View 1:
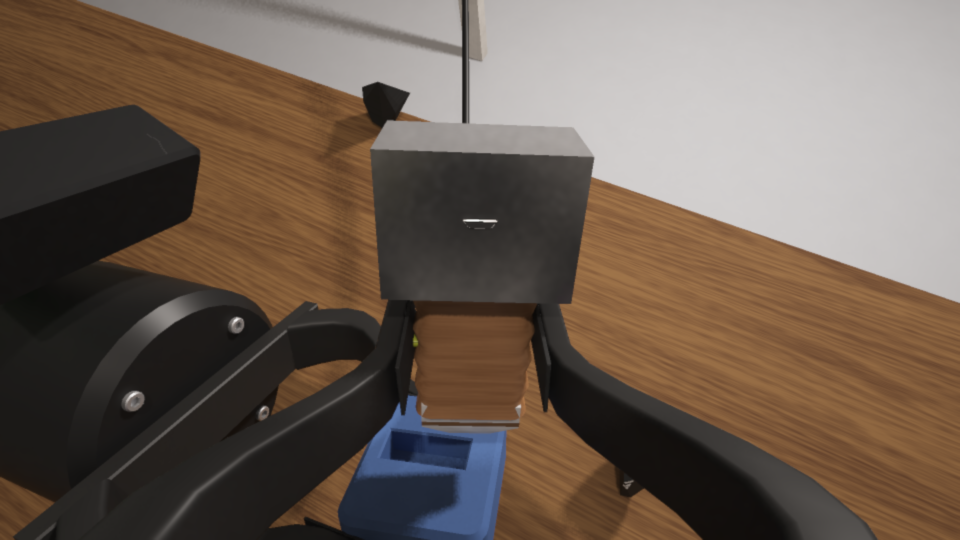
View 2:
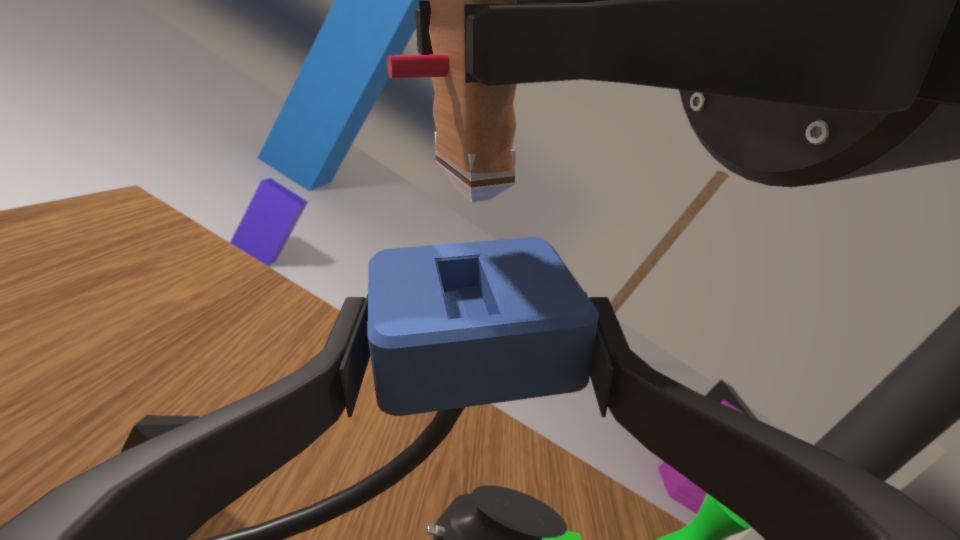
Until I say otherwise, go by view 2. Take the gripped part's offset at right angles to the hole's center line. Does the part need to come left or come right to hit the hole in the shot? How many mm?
Left, 1 mm
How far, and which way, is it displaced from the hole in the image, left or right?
1 mm right
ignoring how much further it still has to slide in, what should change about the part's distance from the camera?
make it closer
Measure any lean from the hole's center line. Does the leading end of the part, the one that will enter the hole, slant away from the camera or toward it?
toward
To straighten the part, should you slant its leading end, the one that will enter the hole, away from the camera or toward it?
away
